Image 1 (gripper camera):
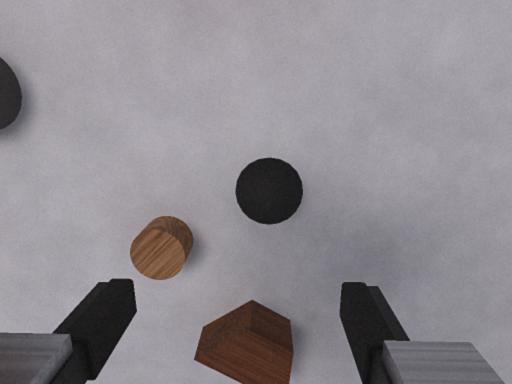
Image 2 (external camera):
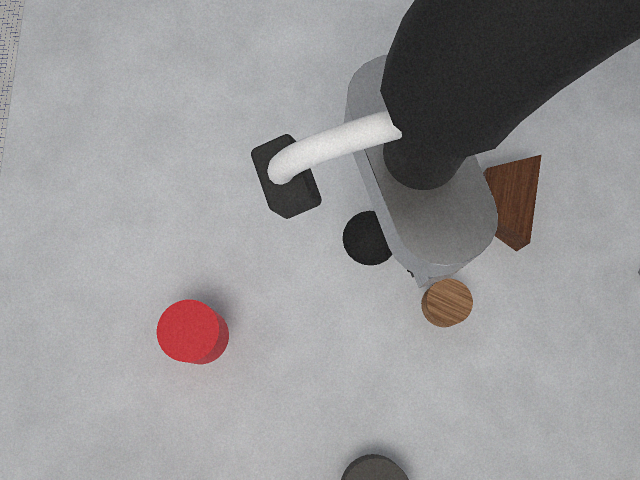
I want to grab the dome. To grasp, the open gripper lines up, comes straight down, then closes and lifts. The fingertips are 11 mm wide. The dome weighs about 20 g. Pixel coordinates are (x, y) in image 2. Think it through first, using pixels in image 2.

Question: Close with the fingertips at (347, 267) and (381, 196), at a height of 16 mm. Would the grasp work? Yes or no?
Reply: Way in: clear.
The fingers overlap it by 9 mm from their tips.
They meet a corner or a slope.
That's too steep for friction to hold.
Answer: No
